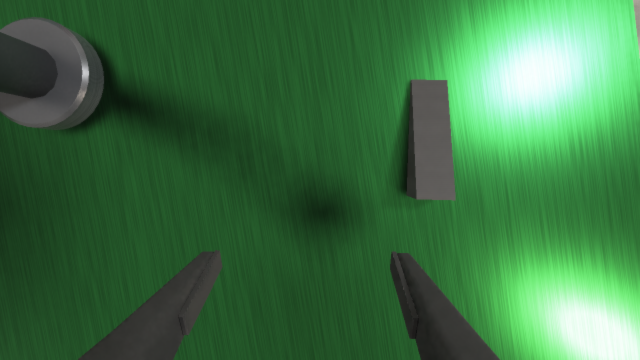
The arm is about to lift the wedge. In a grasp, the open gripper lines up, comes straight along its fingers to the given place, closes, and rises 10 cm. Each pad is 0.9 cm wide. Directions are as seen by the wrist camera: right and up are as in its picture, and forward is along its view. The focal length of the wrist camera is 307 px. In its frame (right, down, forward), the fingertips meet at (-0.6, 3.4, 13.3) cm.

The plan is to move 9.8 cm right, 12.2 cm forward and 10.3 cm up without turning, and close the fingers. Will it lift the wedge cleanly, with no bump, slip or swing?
Yes

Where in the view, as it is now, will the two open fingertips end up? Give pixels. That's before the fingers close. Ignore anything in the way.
(386, 97) and (475, 96)

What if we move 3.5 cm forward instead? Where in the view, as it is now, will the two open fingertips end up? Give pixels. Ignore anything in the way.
(241, 242) and (375, 243)

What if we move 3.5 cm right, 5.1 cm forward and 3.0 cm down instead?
(306, 287) and (429, 289)

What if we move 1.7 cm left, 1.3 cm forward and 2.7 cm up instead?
(194, 194) and (348, 194)

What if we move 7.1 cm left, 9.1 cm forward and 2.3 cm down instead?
(163, 257) and (262, 258)

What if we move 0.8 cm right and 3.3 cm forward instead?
(255, 242) and (390, 243)

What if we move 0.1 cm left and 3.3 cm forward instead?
(239, 242) and (374, 243)

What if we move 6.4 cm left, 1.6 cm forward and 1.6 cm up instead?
(101, 217) and (250, 218)

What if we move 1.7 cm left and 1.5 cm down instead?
(182, 292) and (350, 294)
